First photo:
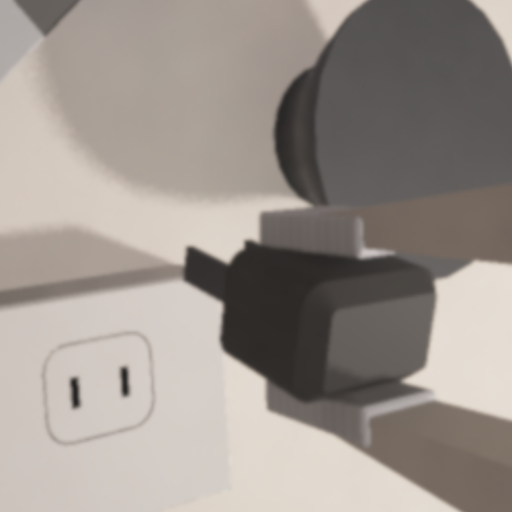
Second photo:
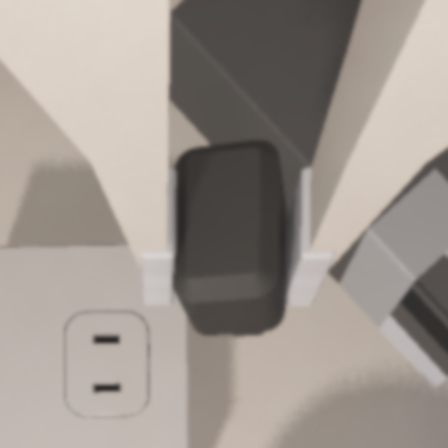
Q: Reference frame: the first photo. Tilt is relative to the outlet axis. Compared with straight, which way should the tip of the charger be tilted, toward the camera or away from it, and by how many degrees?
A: Away from the camera, 5°

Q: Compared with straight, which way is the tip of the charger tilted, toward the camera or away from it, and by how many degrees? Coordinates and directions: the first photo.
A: Toward the camera, 5°

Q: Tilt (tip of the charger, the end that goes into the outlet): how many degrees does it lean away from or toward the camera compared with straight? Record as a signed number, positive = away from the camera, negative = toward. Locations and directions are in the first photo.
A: -5°

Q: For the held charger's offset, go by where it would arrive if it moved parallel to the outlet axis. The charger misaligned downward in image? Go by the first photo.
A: No

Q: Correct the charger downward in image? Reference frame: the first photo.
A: Yes

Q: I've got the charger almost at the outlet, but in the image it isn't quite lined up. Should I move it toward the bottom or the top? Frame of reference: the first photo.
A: bottom

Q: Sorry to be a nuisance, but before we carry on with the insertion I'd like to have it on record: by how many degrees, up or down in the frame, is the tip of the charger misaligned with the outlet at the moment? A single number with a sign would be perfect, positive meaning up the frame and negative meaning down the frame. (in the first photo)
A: +11°

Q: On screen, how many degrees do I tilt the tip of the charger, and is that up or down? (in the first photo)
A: 11°, down

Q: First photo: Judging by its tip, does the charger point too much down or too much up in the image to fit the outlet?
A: up

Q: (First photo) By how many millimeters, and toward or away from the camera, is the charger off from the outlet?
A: 11.4 mm toward the camera.

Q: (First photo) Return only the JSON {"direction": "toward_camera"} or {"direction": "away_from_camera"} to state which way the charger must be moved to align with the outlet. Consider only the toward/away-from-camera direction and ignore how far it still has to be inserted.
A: {"direction": "away_from_camera"}
